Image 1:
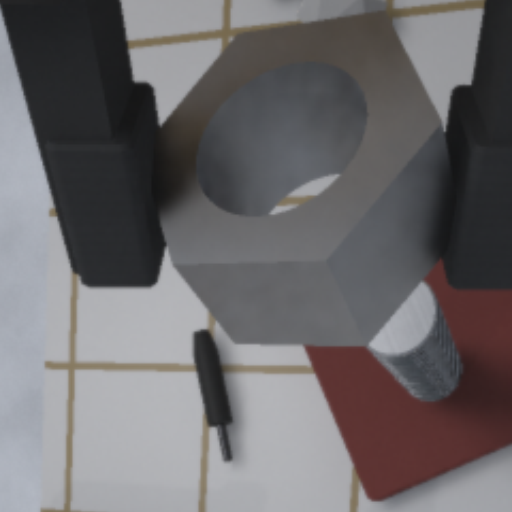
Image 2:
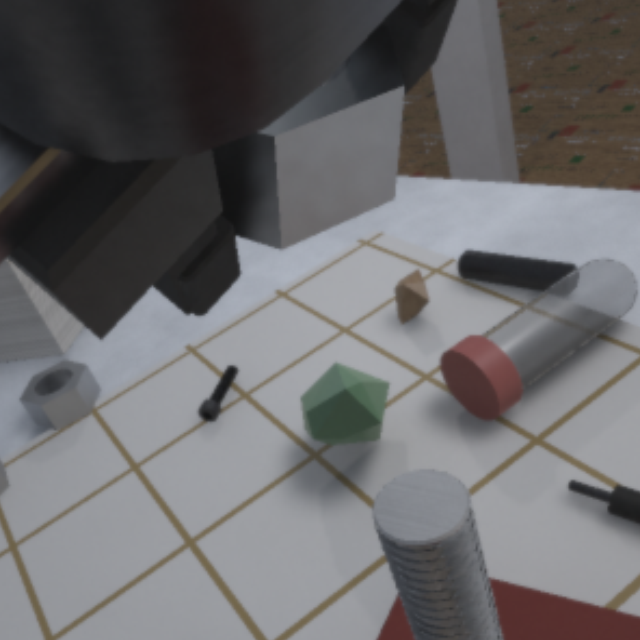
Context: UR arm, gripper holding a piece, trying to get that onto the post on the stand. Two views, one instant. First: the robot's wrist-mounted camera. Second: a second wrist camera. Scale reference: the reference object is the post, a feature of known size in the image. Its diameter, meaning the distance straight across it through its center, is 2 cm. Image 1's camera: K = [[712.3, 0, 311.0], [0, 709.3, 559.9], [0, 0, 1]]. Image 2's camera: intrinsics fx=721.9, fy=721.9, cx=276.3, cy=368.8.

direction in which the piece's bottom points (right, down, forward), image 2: [0.05, 0.64, 0.76]
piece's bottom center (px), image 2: [277, 169]
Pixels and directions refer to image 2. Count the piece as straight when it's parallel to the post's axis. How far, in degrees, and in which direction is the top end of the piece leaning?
13° to the right
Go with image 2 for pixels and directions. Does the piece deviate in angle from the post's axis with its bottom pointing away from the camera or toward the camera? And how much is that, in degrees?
away, 15°
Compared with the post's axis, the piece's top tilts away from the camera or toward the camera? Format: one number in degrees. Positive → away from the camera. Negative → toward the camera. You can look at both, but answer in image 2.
-15
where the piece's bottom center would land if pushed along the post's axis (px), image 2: [383, 491]
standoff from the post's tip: 7.08 cm
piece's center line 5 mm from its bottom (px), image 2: [275, 139]
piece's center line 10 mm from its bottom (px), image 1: [299, 183]
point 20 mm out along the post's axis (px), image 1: [378, 288]
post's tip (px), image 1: [394, 313]
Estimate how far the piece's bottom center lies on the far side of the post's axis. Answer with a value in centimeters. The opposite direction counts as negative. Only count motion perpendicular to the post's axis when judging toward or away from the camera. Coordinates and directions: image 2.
0.58
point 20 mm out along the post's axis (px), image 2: [398, 430]
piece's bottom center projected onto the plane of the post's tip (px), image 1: [404, 349]
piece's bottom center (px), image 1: [324, 239]
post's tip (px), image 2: [419, 503]
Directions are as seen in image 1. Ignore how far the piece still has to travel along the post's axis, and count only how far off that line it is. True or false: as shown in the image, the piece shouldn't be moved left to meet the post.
False
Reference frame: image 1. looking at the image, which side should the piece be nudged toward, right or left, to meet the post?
left
